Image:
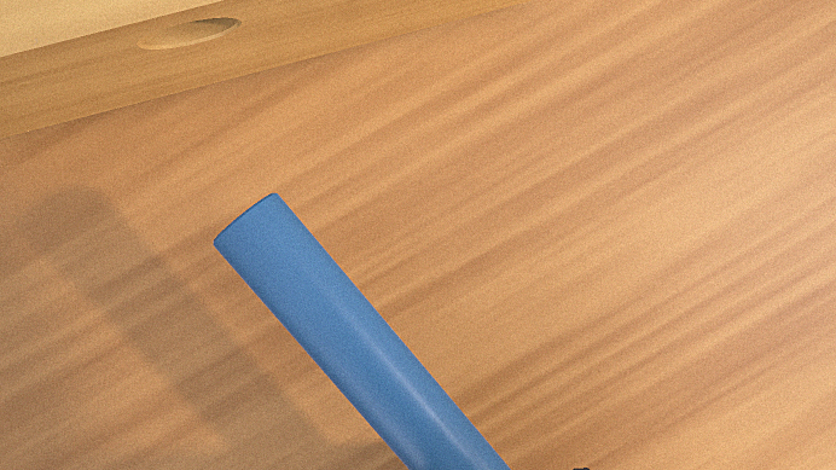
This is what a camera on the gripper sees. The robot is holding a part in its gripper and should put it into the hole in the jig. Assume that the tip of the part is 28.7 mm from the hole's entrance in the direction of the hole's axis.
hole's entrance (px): x=189, y=33
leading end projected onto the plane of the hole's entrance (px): x=186, y=36

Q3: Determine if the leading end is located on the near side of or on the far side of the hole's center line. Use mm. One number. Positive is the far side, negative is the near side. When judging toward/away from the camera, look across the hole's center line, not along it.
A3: 1.1

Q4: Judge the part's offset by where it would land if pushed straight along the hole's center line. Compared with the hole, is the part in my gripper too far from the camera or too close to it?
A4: It's too far from the camera.
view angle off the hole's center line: 73.5 degrees
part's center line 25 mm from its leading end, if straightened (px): x=290, y=366
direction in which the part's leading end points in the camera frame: [-0.62, -0.77, -0.17]
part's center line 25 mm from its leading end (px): x=346, y=337
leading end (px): x=243, y=217

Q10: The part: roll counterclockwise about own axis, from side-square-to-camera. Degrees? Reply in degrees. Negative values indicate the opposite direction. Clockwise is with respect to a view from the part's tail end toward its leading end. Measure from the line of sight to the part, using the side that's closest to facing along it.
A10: 13.9

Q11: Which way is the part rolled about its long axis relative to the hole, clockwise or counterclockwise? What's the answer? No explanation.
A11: counterclockwise

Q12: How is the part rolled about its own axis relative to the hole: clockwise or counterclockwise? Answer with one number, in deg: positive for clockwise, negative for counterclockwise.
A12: -3.9
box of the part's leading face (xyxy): [213, 193, 273, 241]
